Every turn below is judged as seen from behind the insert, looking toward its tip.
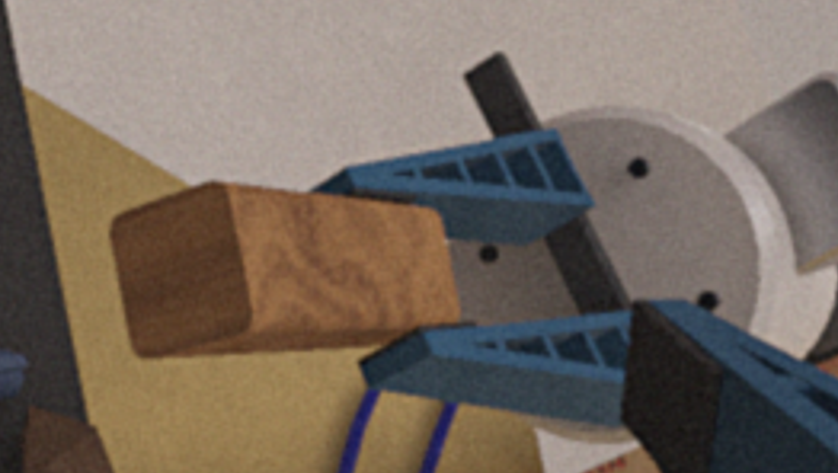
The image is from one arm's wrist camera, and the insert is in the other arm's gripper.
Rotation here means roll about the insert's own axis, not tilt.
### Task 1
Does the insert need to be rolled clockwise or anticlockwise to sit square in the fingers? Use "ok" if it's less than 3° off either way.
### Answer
Clockwise
